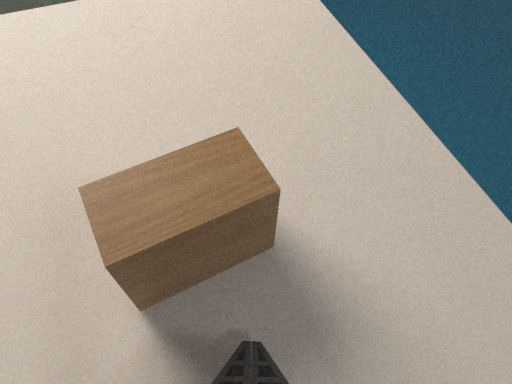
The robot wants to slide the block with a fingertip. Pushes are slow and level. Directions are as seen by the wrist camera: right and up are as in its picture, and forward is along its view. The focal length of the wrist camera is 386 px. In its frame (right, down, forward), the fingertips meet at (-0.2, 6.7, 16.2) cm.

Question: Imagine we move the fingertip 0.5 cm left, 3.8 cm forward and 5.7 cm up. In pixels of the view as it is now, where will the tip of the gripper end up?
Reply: (241, 211)

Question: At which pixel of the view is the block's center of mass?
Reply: (188, 221)

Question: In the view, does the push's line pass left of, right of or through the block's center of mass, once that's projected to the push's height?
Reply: Right of it

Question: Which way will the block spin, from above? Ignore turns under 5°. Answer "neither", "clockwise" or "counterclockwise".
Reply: counterclockwise

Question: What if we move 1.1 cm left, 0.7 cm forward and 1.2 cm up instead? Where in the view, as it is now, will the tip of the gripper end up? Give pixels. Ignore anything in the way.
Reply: (227, 319)

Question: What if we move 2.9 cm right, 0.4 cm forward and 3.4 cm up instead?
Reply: (319, 270)
